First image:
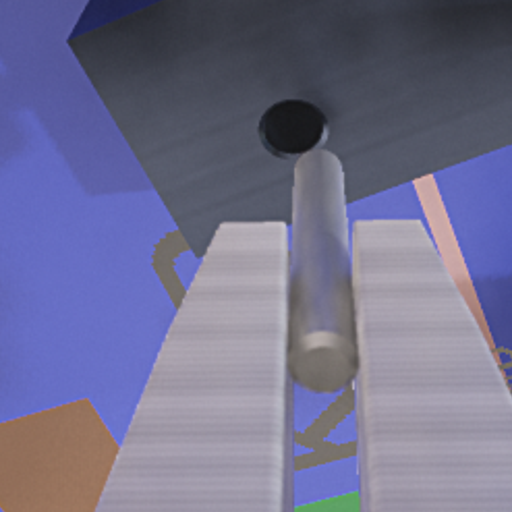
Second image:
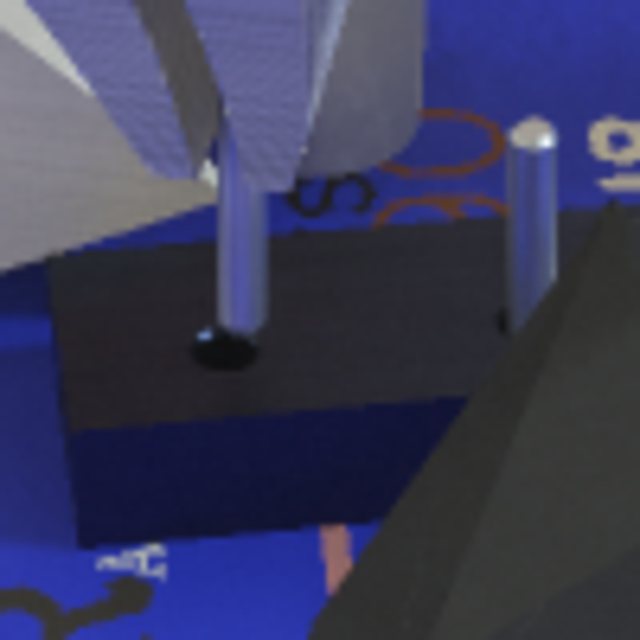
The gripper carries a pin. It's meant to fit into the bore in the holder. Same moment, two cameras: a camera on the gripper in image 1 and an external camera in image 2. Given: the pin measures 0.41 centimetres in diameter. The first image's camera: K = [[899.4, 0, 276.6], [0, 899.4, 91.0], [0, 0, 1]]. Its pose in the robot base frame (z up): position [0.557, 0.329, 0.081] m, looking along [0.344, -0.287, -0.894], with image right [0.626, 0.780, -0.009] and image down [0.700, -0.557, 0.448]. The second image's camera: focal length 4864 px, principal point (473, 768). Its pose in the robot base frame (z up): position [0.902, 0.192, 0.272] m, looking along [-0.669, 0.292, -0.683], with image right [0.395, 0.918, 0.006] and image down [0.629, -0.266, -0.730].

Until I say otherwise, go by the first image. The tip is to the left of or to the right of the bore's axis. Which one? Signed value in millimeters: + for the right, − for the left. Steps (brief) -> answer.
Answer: Tip at (318, 169), bore at (293, 130)
Gap along the axis ≈ 4.3 mm
Pushed straight in, it lands at (316, 144)
Its miss has a component of 22.9 px to the right
Scale that way ≈ 11.11 px/mm
Offset = 22.9 / 11.11 = 2.1 mm
Answer: 2.1

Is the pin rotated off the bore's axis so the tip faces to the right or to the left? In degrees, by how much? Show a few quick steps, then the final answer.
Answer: Tip at (318, 169)
20 mm back along its center line: (321, 288)
If it were straight, that would be at (327, 327)
The difference has a component of 5.3 px to the left
At about 15.25 px/mm, that's 5.3 / 15.25 = 0.3 mm
Its back end leans asin(0.3 / 20) = 1° that way, so its tip points to the right
Answer: 1° right

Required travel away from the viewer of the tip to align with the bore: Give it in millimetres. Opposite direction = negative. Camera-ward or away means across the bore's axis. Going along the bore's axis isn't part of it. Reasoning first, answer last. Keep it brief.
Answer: The first image: tip at (318, 169), bore at (293, 130)
The second image: tip at (242, 324), bore at (225, 349)
Let g be the gap along the axis, d the offset away from the first image's camera, and s the offset to the right in the first image
s ≈ 2.1 mm
In the first image it looks 3.4 mm out along the axis: 0.49 g + 0.87 d - 0.02 s = 3.4
In the second image it looks 2.1 mm out along the axis: 0.79 g - 0.59 d - 0.17 s = 2.1
Solving: g = 4.3 mm, d = 1.6 mm
Answer: -1.6

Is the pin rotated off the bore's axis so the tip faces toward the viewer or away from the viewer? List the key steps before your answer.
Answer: Tip at (318, 169)
20 mm back along its center line: (321, 288)
If it were straight, that would be at (327, 327)
The difference has a component of 36.5 px toward the viewer
At about 11.97 px/mm, that's 36.5 / 11.97 = 3.0 mm
Its back end leans asin(3.0 / 20) = 9° that way, so its tip points away from the viewer
Answer: Away

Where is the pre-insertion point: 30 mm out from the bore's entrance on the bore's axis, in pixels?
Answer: (296, 374)

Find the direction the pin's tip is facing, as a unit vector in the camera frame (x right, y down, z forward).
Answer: [0.03, -0.31, 0.95]

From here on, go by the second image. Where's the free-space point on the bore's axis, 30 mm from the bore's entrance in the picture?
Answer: (214, 63)

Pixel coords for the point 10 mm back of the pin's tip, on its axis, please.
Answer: (242, 221)

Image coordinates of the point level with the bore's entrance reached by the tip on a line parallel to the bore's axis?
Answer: (243, 363)

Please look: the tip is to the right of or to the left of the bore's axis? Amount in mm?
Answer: 1.6 mm right

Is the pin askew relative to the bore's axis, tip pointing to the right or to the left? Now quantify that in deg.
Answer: 1° left

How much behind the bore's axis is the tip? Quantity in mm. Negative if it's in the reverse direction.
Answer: -2.0

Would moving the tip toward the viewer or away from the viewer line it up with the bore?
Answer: Away
